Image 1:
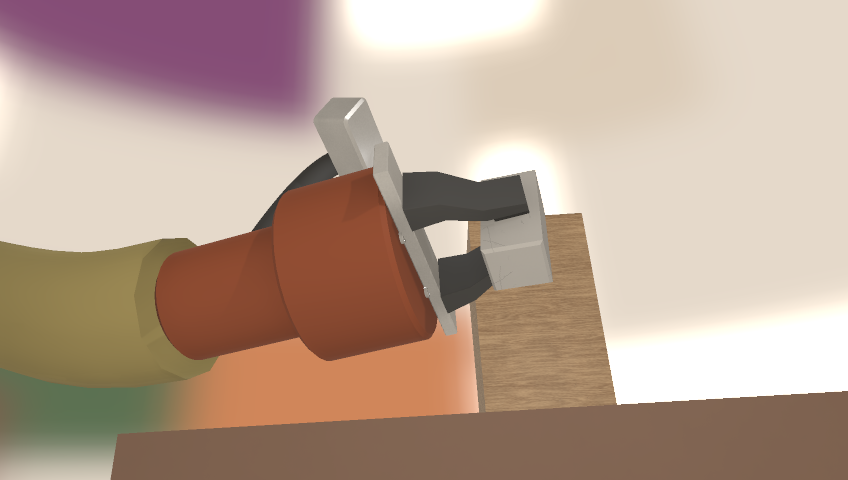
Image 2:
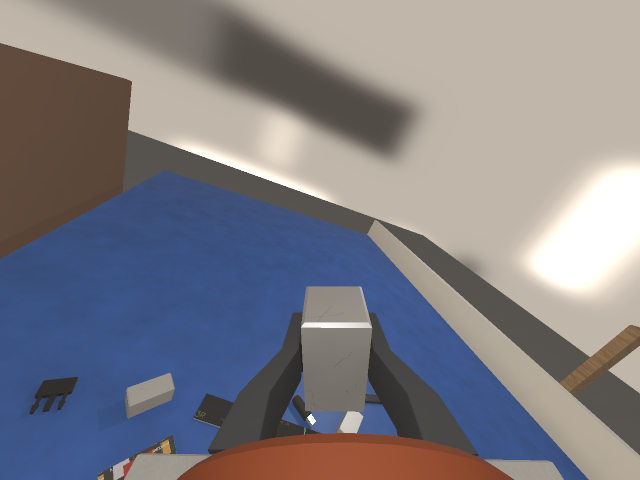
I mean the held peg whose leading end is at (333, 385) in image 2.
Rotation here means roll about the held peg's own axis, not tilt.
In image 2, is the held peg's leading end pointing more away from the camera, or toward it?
away

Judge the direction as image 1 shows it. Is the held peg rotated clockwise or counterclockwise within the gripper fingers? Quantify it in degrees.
0°
